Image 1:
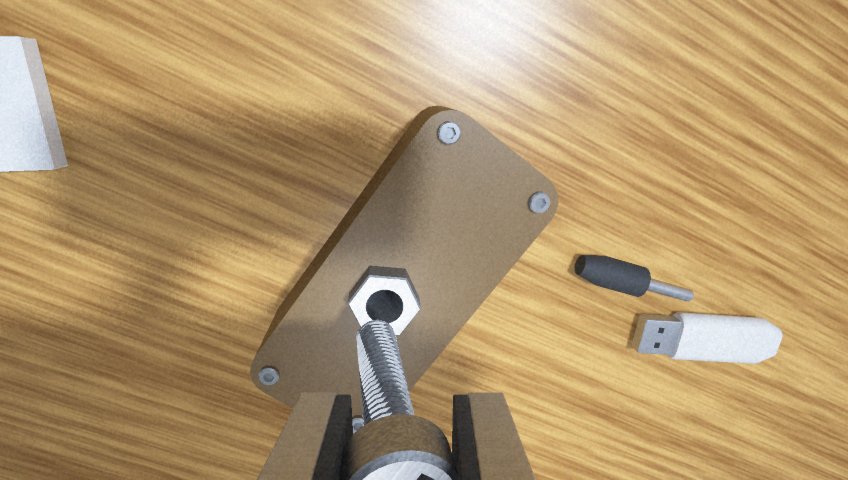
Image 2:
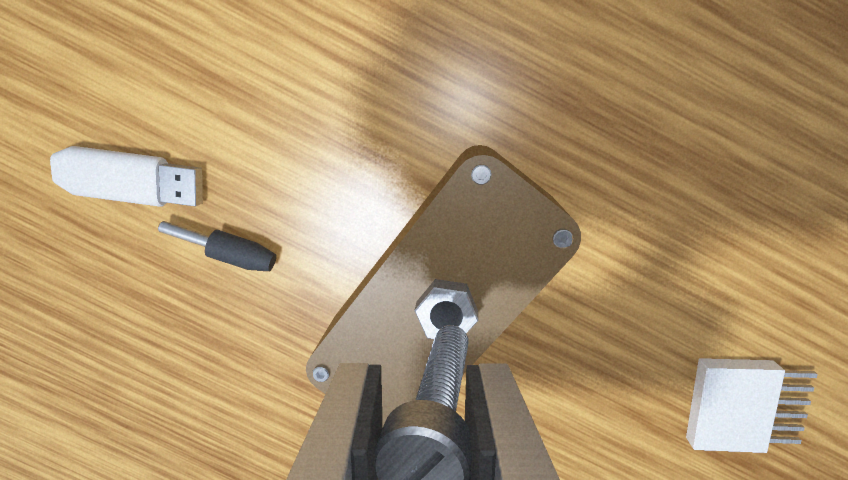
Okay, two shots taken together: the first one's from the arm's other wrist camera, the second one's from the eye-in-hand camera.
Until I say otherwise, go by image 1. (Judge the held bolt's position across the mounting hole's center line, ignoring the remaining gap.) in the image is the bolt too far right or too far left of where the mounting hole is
too far left

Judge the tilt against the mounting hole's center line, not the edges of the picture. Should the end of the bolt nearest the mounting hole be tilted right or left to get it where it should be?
right

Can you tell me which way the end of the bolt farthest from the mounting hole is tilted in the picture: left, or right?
Right

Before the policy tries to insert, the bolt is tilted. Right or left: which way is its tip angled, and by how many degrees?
Left, 5 degrees
